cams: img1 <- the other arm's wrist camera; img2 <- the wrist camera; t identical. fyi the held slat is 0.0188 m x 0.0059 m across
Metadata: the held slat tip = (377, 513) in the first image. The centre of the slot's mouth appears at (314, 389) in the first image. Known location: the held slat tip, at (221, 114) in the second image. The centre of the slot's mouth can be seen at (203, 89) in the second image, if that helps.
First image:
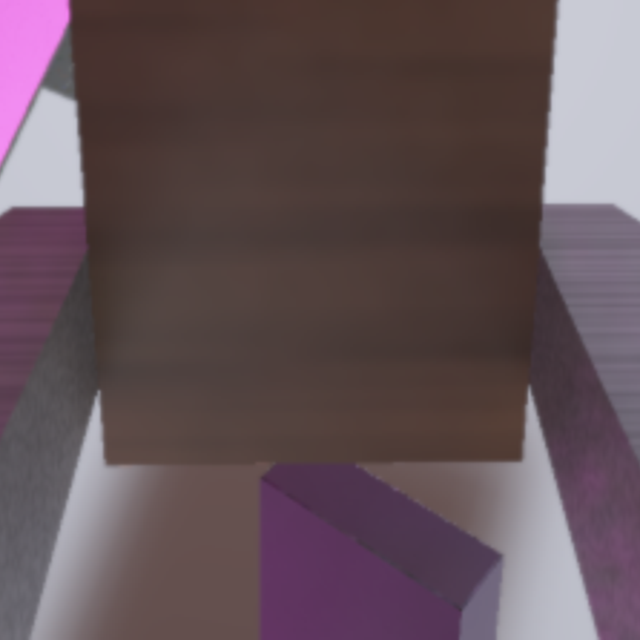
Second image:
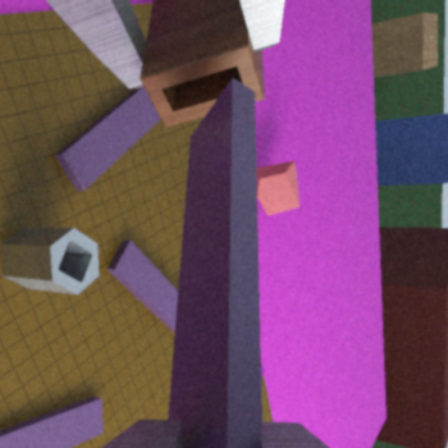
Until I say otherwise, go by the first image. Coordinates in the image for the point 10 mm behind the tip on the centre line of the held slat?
(373, 608)
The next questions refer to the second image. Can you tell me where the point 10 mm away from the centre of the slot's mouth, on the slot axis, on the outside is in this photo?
(202, 115)
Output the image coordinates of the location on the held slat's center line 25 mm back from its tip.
(218, 193)
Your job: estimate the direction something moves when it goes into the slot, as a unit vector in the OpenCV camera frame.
[0.00, -0.84, 0.54]
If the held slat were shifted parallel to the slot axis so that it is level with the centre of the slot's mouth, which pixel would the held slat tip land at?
(221, 84)
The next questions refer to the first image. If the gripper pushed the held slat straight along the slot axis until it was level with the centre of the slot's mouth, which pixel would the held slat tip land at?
(380, 388)
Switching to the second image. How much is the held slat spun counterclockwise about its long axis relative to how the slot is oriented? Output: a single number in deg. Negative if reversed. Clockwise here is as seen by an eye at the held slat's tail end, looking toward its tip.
39
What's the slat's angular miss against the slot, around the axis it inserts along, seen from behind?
39 degrees counterclockwise
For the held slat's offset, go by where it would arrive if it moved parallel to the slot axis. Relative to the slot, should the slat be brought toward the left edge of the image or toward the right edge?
It should be brought toward the left edge.
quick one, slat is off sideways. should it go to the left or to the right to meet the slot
to the left
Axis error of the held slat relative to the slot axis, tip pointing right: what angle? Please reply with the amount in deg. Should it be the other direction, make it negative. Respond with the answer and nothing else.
0
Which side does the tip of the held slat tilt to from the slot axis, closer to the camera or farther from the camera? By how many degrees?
1° closer
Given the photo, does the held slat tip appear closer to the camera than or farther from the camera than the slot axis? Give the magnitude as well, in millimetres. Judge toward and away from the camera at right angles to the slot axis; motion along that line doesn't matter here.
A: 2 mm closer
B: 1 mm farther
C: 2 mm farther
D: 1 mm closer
A
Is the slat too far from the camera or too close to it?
Too close to the camera, by 2 mm.
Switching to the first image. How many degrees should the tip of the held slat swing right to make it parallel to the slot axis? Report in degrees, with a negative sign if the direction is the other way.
-1
